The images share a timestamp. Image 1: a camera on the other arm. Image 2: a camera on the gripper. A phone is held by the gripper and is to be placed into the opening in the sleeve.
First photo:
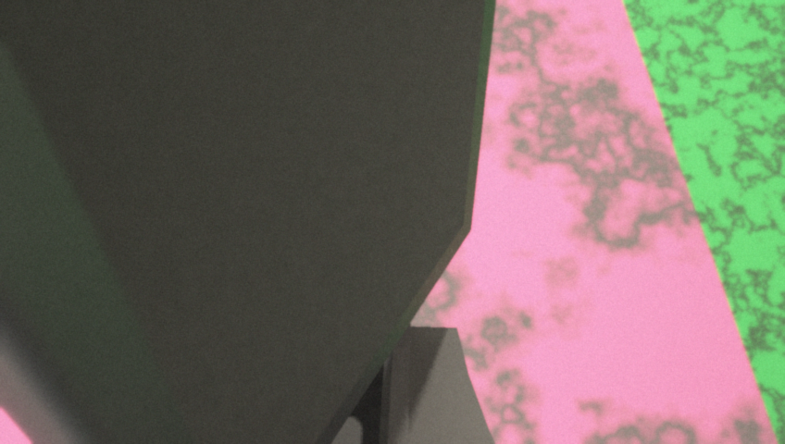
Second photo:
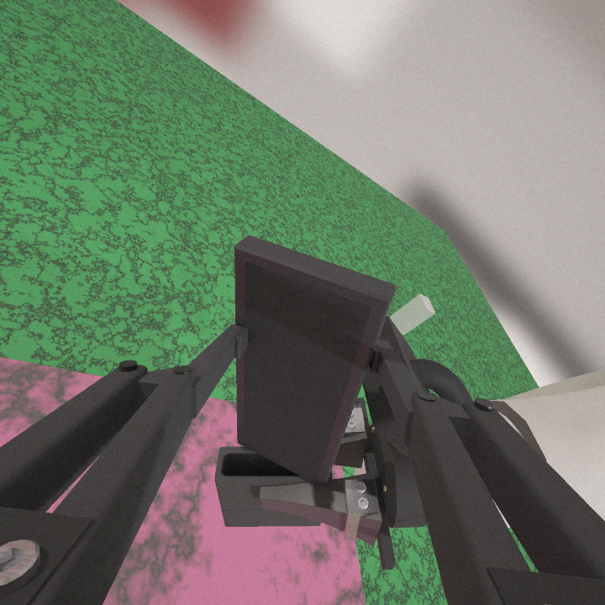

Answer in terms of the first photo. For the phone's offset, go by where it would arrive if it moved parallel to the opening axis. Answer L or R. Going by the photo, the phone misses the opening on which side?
R

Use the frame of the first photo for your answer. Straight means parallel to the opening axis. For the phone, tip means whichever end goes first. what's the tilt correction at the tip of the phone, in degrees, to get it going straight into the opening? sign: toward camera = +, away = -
+3°

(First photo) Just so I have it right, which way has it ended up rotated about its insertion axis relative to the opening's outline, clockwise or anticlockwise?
Clockwise

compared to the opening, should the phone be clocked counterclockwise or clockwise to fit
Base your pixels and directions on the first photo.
counterclockwise

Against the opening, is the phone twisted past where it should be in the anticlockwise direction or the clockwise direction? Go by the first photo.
clockwise

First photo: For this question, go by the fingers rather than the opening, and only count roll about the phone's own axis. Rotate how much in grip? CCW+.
+20°

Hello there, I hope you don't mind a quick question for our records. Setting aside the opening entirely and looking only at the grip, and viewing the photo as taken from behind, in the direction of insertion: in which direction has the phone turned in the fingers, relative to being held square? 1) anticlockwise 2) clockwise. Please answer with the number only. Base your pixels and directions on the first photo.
2

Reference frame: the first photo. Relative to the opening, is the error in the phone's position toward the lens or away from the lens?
Toward the lens

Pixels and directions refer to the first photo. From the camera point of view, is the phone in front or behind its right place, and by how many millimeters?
In front, 5.0 mm
